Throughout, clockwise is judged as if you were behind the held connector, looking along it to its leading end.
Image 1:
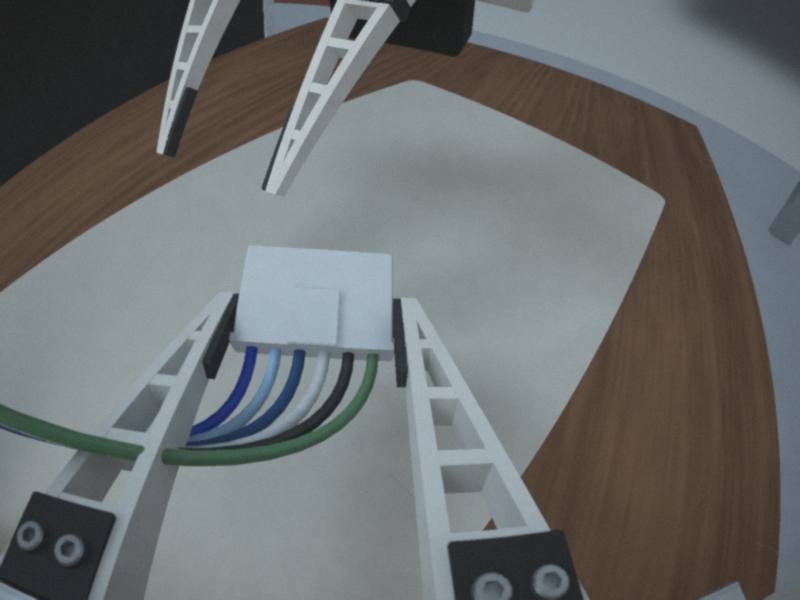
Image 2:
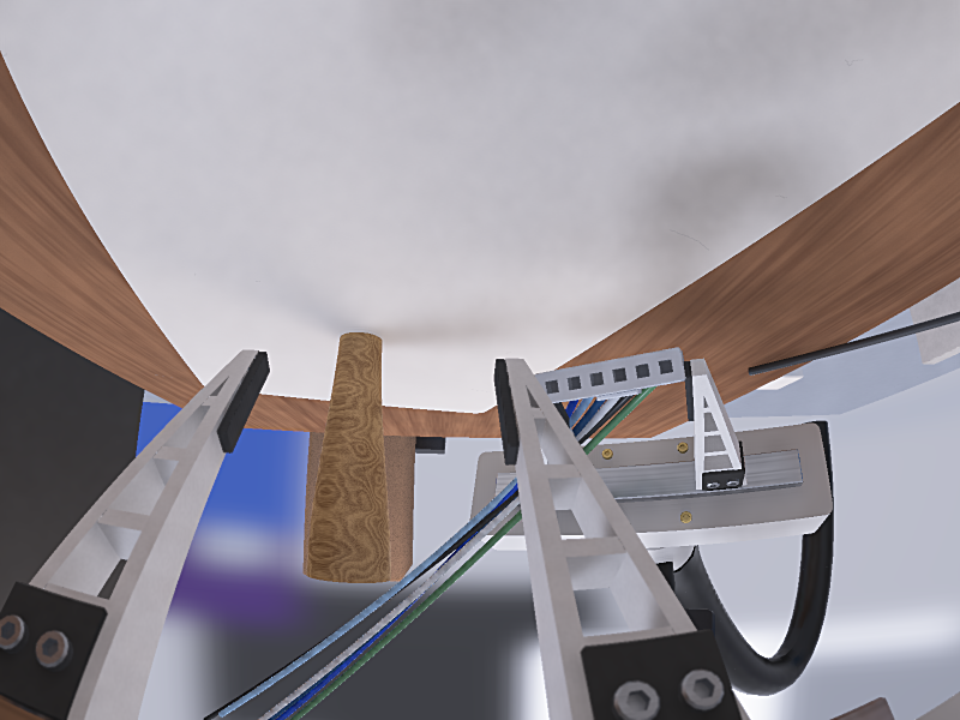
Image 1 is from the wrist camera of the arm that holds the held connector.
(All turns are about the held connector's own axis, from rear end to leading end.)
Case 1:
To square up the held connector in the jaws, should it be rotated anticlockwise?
Yes
